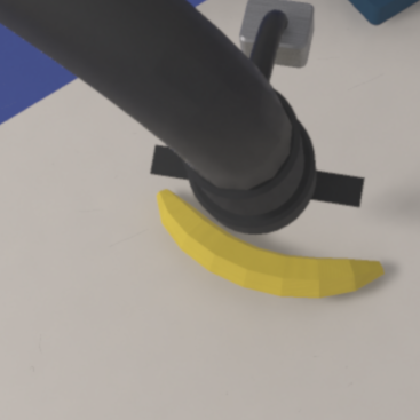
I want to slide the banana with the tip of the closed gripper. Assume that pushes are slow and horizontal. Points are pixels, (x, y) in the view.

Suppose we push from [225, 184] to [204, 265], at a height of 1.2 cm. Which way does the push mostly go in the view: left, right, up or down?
down

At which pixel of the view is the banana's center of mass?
[255, 257]

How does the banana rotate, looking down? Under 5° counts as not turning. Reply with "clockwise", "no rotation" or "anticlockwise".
anticlockwise
